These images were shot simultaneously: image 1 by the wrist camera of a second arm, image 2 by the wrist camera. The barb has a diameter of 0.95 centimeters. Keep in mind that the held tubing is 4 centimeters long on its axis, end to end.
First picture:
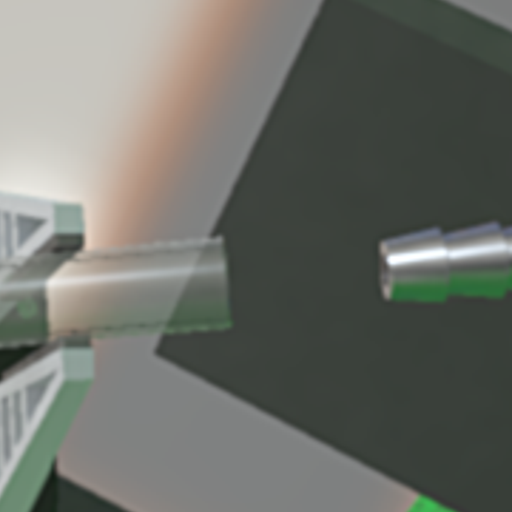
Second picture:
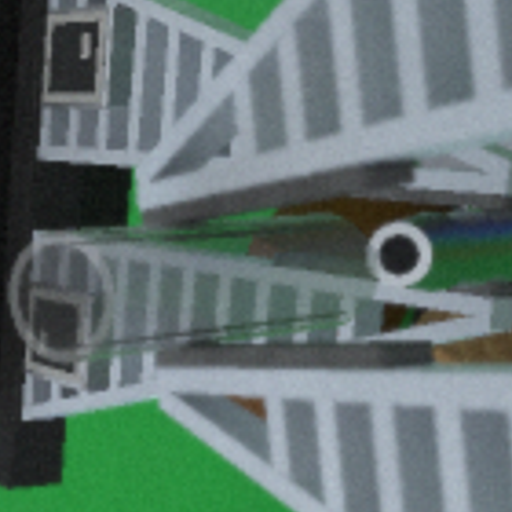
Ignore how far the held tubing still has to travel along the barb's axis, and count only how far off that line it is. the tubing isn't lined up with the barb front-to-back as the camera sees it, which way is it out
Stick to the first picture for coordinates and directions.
back, away from the camera

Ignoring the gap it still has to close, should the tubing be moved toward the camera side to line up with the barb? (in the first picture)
Yes
